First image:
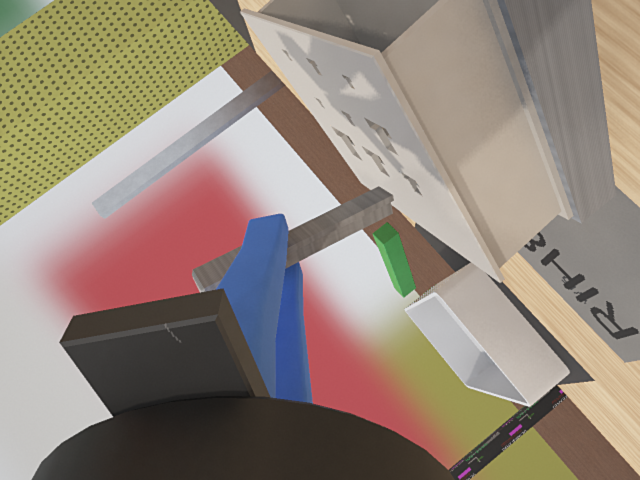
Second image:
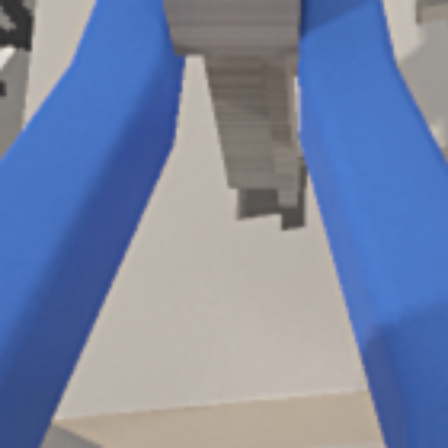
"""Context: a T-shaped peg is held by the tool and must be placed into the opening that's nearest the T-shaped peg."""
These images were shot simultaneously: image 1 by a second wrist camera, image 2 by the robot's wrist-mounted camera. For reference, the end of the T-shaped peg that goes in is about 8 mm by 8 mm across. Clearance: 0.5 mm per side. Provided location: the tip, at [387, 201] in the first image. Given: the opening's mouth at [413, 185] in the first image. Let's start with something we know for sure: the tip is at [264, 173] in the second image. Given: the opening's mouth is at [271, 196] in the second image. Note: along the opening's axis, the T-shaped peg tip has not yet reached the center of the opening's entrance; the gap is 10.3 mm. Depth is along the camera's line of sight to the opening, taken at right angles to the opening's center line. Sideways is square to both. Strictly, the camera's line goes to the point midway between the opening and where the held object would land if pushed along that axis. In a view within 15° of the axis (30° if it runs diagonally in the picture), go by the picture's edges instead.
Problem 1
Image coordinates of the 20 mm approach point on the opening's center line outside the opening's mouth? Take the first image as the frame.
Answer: [368, 226]

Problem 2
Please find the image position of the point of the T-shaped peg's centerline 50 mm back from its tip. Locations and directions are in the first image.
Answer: [249, 271]

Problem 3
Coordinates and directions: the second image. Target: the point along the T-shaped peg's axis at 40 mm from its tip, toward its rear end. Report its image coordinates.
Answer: [243, 27]

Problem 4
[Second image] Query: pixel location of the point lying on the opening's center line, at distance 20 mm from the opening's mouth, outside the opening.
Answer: [200, 134]

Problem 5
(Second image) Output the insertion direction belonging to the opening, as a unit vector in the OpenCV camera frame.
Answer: [0.36, 0.45, 0.82]

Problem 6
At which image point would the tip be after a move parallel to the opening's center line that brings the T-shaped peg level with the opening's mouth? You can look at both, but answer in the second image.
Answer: [298, 204]

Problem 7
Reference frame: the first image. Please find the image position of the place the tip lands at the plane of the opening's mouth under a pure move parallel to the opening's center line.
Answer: [411, 179]

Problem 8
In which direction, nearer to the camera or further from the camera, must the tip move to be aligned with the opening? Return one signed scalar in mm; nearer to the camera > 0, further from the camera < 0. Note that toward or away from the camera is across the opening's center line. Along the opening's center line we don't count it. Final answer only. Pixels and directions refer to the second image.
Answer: -4

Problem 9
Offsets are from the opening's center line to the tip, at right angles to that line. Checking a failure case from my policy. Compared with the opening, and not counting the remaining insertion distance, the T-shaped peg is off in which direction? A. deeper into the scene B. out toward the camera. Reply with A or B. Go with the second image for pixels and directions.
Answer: B

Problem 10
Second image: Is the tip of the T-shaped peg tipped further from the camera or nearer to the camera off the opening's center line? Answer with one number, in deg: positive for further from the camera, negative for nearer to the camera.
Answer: +17

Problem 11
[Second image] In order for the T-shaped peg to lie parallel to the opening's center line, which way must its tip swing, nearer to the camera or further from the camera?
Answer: nearer

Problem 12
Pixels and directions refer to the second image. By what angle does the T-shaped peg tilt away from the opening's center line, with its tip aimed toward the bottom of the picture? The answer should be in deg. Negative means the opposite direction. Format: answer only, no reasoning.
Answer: +13

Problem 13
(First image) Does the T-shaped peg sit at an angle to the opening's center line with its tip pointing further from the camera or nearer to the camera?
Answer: further

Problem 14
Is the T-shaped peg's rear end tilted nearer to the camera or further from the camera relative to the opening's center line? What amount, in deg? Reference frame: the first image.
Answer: nearer, 15°

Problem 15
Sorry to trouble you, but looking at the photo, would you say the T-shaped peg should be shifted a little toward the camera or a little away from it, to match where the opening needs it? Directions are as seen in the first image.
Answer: away

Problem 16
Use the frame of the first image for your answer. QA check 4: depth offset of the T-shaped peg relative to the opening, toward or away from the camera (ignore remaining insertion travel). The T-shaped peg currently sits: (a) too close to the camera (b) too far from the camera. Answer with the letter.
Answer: a
